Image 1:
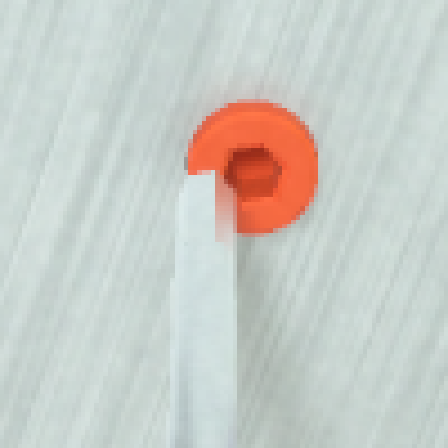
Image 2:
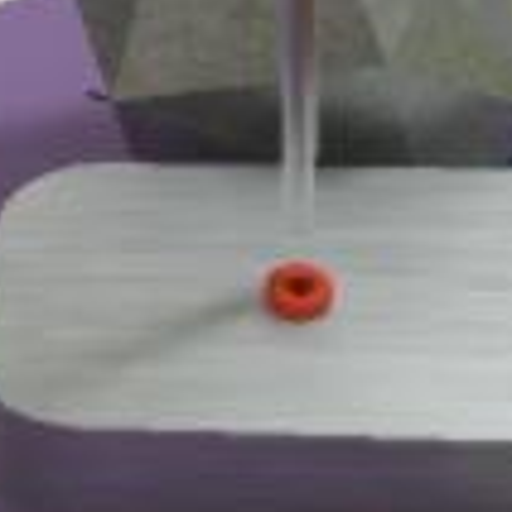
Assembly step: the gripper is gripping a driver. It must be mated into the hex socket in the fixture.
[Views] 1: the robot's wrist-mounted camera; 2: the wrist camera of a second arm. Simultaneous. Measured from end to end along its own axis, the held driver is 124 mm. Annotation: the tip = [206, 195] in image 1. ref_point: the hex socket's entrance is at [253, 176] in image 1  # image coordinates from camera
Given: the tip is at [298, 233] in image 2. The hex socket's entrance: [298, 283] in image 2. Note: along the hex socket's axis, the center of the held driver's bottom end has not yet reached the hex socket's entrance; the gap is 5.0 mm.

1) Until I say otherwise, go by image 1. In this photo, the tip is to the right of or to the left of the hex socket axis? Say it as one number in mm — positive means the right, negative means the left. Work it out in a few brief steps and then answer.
Tip at [206, 195], hex socket at [253, 176]
Gap along the axis ≈ 5.0 mm
Pushed straight in, it lands at [205, 165]
Its miss has a component of 47.6 px to the left
Scale that way ≈ 17.54 px/mm
Offset = 47.6 / 17.54 = 2.7 mm
Answer: -2.7
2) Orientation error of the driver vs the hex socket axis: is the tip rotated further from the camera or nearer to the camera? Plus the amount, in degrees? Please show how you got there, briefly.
Tip at [206, 195]
30 mm back along its center line: [202, 435]
If it were straight, that would be at [213, 406]
The difference has a component of 28.3 px further from the camera
At about 19.16 px/mm, that's 28.3 / 19.16 = 1.5 mm
Its tail end leans asin(1.5 / 30) = 3° that way, so its tip points nearer to the camera
Answer: nearer, 3 degrees
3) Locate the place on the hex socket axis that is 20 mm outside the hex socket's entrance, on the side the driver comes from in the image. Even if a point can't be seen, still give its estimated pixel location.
[262, 304]
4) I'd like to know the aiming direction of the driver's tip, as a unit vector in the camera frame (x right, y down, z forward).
[0.04, -0.41, 0.91]
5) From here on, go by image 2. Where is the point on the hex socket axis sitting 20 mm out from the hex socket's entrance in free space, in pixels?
[311, 138]
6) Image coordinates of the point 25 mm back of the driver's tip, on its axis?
[300, 38]
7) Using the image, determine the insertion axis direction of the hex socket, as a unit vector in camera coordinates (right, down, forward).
[0.04, 0.74, 0.67]
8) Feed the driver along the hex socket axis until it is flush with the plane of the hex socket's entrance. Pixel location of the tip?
[295, 266]
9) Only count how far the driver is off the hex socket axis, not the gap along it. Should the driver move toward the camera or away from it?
toward
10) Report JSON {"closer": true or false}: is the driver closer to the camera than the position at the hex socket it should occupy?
{"closer": false}
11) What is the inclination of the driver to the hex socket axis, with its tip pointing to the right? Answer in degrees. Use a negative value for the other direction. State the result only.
+3
